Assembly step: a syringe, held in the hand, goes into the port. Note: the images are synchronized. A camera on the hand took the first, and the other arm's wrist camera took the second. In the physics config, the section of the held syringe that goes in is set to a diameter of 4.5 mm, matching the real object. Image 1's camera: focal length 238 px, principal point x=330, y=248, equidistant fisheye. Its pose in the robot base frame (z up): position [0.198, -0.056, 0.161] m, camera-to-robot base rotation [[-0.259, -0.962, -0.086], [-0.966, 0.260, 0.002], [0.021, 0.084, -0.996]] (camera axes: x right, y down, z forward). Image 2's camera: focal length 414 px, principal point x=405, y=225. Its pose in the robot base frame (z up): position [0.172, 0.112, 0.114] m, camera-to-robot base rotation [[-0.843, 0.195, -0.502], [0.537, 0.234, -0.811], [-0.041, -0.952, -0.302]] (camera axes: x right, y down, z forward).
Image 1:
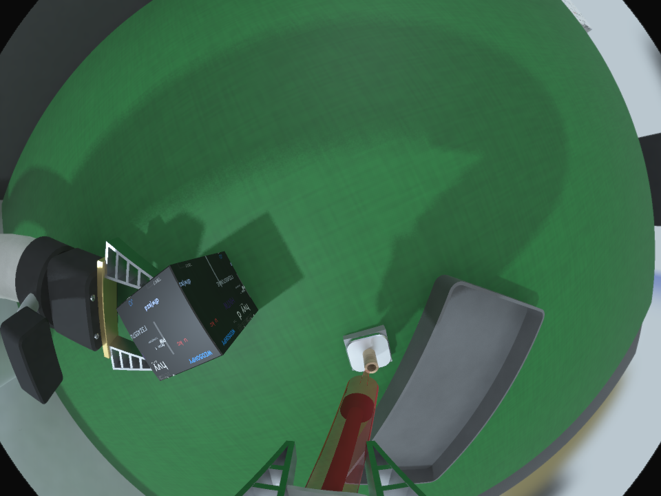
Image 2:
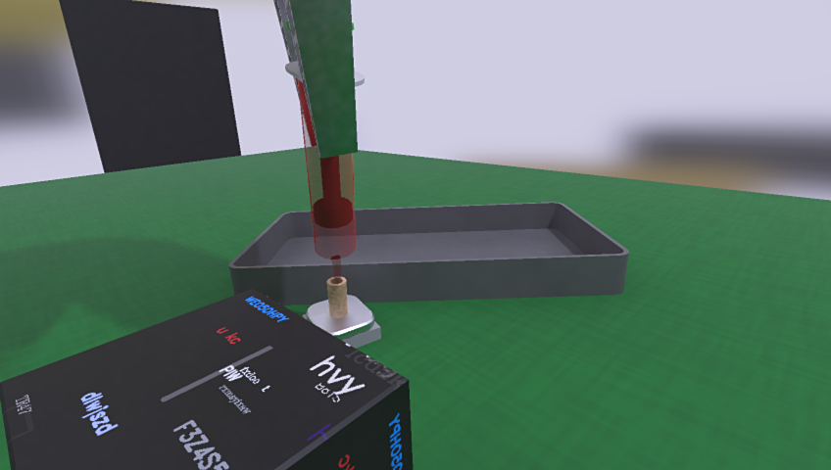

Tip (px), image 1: x=366, y=371
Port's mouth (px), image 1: x=371, y=367
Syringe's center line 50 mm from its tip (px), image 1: x=351, y=427
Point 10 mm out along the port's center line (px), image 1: x=373, y=376
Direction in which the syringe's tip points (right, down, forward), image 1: [0.26, -0.07, 0.96]
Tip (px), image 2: x=337, y=276
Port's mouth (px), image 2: x=336, y=281
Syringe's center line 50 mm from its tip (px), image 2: x=331, y=181
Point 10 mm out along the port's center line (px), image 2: x=335, y=262
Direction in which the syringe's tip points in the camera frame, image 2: [-0.04, 0.84, 0.55]
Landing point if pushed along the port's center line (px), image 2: x=338, y=284
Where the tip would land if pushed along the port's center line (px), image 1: x=366, y=368

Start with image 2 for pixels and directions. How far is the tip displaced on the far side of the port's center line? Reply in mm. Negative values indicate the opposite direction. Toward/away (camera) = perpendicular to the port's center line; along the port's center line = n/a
-3.5

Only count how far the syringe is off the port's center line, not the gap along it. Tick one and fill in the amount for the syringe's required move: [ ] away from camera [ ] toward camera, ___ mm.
Away from camera, 3.5 mm

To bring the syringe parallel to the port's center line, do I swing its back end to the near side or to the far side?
Far side

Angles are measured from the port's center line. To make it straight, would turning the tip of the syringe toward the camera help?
Yes
